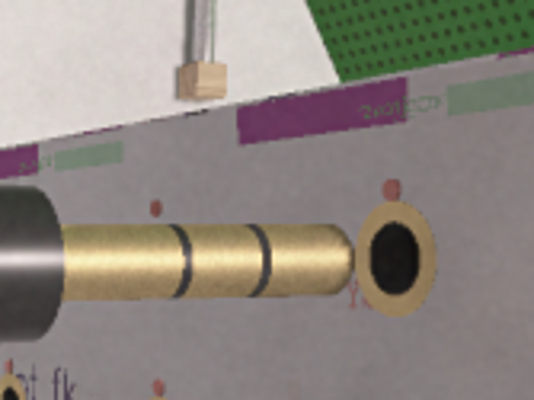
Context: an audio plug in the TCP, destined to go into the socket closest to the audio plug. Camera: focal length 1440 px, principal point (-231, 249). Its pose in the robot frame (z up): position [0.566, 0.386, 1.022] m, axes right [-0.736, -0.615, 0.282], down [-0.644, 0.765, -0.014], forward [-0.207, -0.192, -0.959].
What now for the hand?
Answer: It's lined up and straight, so push it straight in.
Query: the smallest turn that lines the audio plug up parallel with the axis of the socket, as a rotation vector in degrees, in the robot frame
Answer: [0, 0, 0]
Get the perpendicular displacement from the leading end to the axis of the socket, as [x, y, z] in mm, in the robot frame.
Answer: [0.0, 0.0, 0.0]
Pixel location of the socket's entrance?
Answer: (394, 258)
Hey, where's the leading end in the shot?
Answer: (338, 259)
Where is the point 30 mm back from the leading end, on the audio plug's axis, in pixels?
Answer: (27, 263)
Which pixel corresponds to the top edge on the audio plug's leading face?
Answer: (338, 234)
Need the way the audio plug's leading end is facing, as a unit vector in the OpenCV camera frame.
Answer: [0.96, -0.01, 0.28]
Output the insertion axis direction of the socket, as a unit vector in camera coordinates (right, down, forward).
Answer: [0.96, -0.01, 0.28]
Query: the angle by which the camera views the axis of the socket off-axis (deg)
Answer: 50°
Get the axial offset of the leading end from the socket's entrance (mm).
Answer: 6 mm
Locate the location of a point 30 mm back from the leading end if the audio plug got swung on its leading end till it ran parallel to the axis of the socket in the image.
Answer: (27, 263)
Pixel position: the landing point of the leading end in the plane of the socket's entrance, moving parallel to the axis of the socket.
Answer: (394, 258)
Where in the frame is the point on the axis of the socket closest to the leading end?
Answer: (338, 259)
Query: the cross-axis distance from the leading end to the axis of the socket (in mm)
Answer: 0 mm
